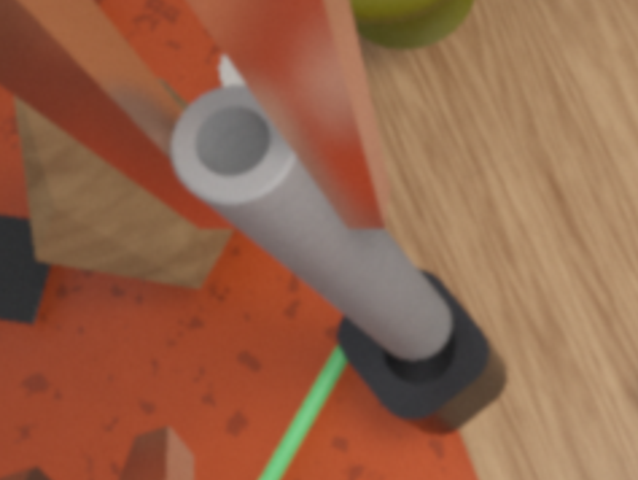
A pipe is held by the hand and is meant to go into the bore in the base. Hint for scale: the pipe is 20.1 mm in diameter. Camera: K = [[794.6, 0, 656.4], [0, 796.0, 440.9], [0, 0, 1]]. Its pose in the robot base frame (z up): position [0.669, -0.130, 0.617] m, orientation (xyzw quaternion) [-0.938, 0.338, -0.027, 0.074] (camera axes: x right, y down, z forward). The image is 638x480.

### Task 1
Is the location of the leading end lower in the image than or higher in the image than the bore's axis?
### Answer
Higher

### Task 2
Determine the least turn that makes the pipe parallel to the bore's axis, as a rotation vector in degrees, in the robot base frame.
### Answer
[0, 0, 0]

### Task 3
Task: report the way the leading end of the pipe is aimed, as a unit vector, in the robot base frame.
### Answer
[0.00, 0.00, -1.00]

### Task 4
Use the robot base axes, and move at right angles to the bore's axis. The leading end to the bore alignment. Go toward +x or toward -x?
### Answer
-x

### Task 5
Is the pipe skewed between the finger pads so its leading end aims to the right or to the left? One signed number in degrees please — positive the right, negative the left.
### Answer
0

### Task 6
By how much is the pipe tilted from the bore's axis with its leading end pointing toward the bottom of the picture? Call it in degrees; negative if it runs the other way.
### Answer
0

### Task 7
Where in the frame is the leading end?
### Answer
[414, 323]

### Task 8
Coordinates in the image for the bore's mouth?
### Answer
[419, 348]

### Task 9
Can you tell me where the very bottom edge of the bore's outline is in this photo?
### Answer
[417, 384]

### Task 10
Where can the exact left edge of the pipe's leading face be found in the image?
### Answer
[377, 323]

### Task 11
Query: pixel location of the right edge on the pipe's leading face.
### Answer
[451, 323]

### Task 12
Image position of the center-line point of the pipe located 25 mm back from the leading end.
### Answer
[383, 292]

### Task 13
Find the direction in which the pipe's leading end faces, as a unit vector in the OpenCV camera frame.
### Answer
[0.00, 0.16, 0.99]

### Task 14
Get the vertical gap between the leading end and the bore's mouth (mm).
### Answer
6

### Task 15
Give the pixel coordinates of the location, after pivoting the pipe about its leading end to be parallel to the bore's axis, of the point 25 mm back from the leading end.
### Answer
[383, 292]

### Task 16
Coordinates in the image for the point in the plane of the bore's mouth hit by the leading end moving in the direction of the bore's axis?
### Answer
[420, 330]

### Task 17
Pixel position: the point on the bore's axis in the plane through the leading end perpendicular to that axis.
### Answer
[413, 343]
